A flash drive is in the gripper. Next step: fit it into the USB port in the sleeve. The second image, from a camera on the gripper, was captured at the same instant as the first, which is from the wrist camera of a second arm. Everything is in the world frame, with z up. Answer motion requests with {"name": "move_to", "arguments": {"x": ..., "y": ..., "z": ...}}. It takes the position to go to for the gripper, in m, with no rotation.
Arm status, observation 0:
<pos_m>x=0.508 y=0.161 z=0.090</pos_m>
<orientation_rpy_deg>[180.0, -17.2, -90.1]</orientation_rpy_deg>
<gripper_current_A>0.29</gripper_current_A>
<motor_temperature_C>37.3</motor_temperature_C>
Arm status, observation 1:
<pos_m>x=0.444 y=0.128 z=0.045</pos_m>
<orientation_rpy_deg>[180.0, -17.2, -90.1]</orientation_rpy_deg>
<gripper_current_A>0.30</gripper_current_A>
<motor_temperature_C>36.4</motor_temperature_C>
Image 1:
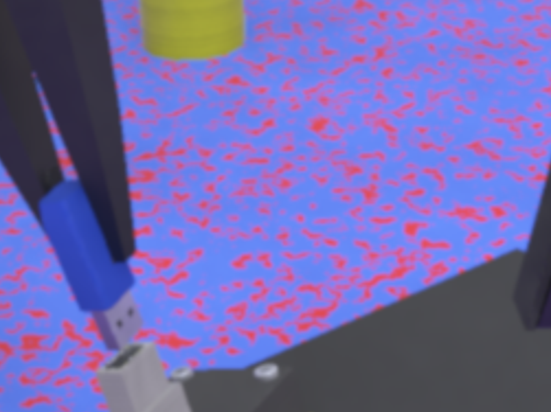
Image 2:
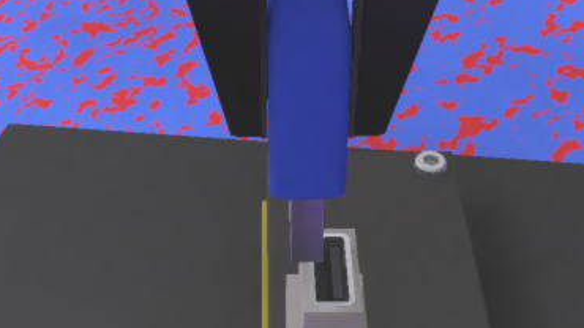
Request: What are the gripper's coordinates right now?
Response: x=0.444 y=0.128 z=0.045
